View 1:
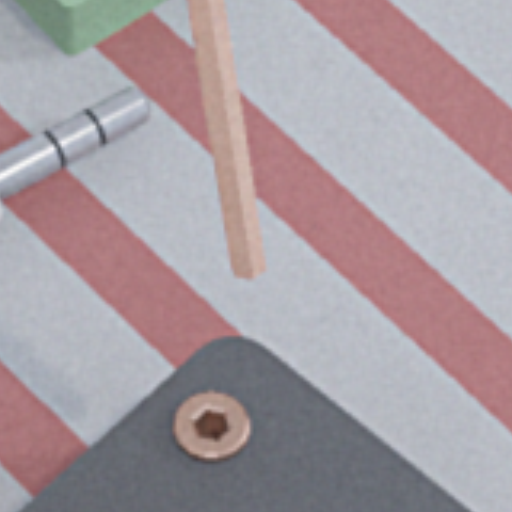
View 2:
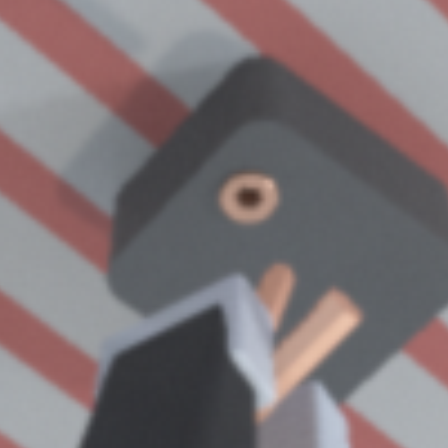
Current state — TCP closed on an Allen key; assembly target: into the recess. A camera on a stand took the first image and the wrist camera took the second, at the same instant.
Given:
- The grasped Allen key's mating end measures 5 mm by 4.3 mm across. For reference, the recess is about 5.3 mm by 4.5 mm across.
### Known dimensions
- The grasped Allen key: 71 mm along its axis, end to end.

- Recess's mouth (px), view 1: (211, 422)
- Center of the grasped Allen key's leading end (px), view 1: (249, 270)
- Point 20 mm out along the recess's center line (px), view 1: (213, 348)
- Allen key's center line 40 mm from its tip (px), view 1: (208, 19)
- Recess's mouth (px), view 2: (248, 199)
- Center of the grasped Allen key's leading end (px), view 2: (279, 276)
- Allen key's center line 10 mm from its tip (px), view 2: (271, 294)
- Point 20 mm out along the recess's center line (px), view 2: (251, 261)
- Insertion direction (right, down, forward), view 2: [-0.01, -0.47, 0.88]
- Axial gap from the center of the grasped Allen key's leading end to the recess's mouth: 32.0 mm
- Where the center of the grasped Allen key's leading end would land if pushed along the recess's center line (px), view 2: (272, 176)
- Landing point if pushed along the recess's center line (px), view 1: (243, 393)

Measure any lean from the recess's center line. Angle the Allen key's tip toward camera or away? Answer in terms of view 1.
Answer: away

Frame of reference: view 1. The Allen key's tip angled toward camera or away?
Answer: toward

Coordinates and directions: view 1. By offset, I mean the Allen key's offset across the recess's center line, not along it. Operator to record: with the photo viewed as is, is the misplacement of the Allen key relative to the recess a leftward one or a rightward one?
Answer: Rightward

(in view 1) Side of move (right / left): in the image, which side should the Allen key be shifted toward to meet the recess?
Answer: Left

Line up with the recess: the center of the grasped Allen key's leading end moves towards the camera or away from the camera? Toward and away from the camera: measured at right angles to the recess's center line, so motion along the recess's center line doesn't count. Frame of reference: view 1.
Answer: Towards

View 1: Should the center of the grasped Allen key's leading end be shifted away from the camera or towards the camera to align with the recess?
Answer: Towards

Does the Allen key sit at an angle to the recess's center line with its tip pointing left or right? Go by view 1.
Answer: Right

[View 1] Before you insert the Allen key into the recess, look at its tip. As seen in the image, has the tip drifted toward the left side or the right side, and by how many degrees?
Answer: The right side, 9 degrees
